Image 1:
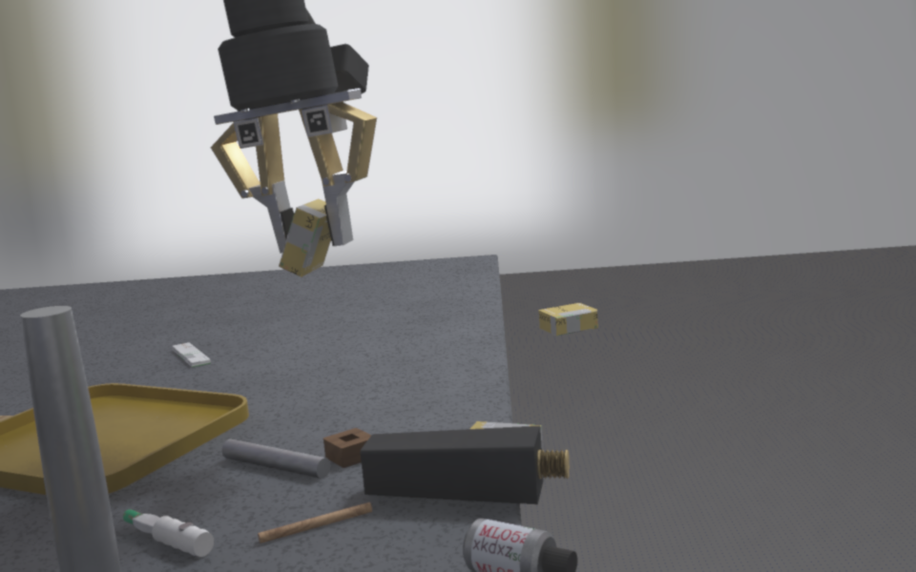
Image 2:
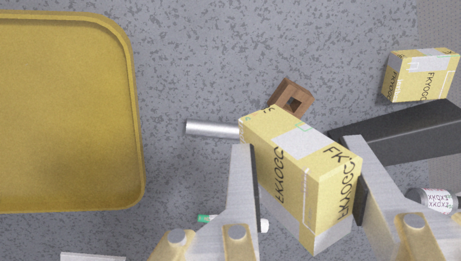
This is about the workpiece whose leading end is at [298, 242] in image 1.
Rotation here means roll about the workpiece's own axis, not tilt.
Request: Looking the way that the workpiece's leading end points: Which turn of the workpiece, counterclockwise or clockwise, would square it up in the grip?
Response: clockwise
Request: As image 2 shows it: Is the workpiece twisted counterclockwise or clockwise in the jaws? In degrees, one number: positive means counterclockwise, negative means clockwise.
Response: 31
